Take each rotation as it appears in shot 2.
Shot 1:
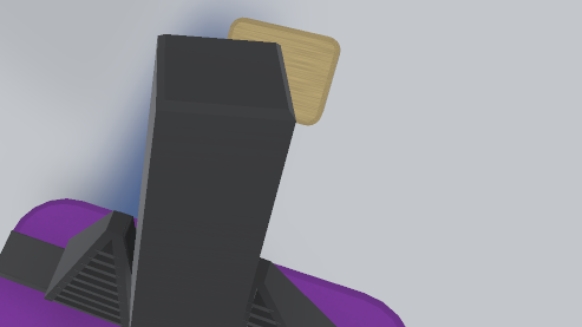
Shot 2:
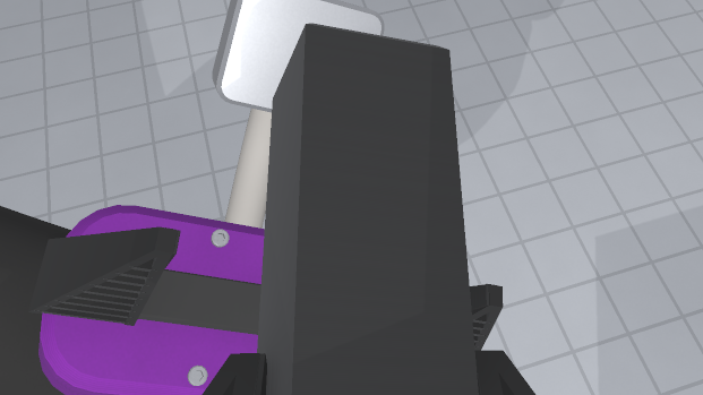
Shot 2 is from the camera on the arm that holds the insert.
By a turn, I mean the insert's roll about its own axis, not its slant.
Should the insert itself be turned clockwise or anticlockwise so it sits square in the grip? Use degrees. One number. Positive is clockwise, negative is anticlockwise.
-19
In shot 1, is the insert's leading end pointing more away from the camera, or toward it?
Toward
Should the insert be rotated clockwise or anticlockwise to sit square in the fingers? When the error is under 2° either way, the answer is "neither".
Anticlockwise
